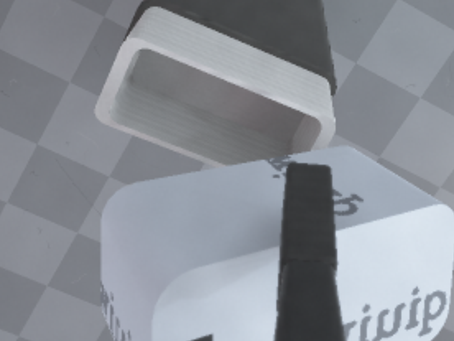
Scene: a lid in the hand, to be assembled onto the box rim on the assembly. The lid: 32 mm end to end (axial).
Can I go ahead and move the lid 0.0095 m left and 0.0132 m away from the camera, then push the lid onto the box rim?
Not yet. That move goes the wrong way. Swing the lid's tail end 27° left and 12° away from the camera, pivoting on its leading end. Turn it 20° clockwise, as seen from its tail end. Move the lid 0.0095 m left and 0.0132 m towards the camera. Then slide it straight on.
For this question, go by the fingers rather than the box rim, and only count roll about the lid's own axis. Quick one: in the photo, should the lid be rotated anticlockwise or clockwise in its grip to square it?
It should be rotated anticlockwise in its grip.
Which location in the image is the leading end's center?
(244, 226)
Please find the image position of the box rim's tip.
(217, 120)
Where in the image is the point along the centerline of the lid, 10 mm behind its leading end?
(266, 249)
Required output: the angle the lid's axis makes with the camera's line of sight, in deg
37
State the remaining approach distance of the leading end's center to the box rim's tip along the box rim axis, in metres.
0.0190 m
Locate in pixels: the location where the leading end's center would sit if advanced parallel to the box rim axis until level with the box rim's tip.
(249, 175)
